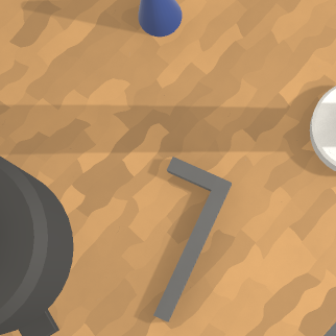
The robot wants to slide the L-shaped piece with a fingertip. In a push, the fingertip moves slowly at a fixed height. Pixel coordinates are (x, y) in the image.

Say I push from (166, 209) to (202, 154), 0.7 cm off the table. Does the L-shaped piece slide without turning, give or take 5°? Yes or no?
No
